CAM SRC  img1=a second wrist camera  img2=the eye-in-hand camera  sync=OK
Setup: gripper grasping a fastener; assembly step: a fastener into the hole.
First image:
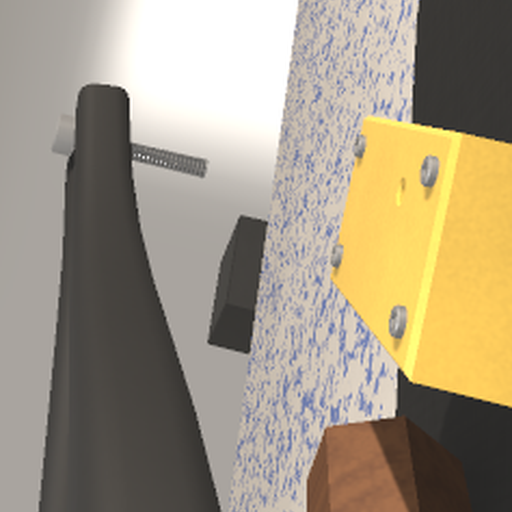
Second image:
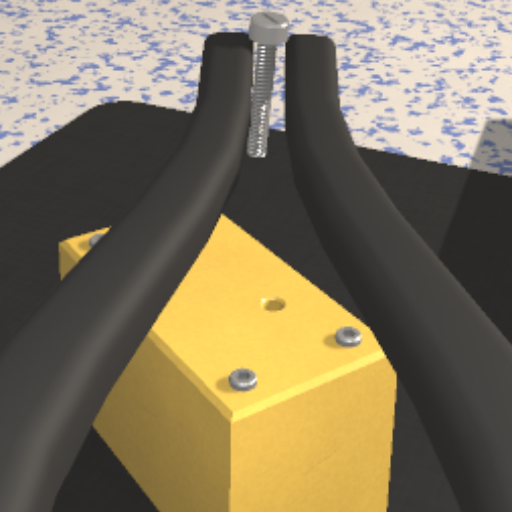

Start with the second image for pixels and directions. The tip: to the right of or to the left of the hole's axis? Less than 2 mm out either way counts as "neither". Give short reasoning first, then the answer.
Tip at x=256, y=153, hole at x=273, y=303
Gap along the axis ≈ 27.1 mm
Pushed straight in, it lands at x=252, y=306
Its miss has a component of 20.1 px to the left
Scale that way ≈ 6.26 px/mm
Offset = 20.1 / 6.26 = 3.2 mm
=> left
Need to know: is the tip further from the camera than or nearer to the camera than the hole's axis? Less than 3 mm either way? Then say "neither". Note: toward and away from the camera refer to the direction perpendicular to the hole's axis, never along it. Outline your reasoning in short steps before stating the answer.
The second image: tip at x=256, y=153, hole at x=273, y=303
The first image: tip at x=205, y=168, hole at x=400, y=191
Let g be the gap along the axis, d the offset away from the second image's camera, and s the offset to the right in the second image
s ≈ -3.2 mm
In the second image it looks 22.1 mm out along the axis: 0.84 g + 0.55 d + 0.01 s = 22.1
In the first image it looks 3.1 mm across the axis (down is positive): -0.62 d - 0.78 s = 3.1
Solving: g = 27.0 mm, d = -1.0 mm
=> neither
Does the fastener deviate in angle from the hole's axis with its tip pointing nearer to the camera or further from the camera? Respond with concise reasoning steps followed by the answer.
If it were straight, the fastener would be seen about 64° from end-on
It's seen about 60° from end-on
Its rear end leans 64 - 60 = 4° nearer to the camera, so its tip points further from the camera
=> further
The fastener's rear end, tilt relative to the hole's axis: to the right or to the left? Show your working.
Tip at x=256, y=153
20 mm back along its center line: x=268, y=32
If it were straight, that would be at x=259, y=28
The difference has a component of 9.5 px to the right
At about 6.94 px/mm, that's 9.5 / 6.94 = 1.4 mm
Its rear end leans asin(1.4 / 20) = 4° that way, so its tip points to the left
=> right
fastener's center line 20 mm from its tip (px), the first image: x=70, y=136
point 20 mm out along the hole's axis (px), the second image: x=276, y=192
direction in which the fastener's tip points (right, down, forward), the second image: [-0.09, 0.91, 0.40]
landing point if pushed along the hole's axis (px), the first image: x=394, y=213
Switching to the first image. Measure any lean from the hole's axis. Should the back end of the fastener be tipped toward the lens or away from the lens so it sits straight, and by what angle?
Away from the lens, 6°
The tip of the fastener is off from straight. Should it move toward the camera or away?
toward
